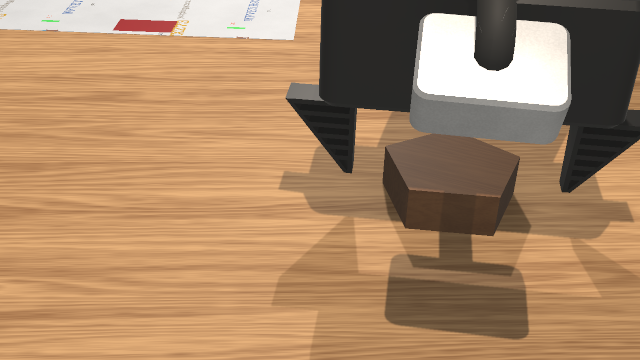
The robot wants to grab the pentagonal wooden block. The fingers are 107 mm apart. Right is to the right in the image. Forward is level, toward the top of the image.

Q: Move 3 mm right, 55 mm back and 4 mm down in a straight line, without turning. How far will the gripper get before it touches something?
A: All the way
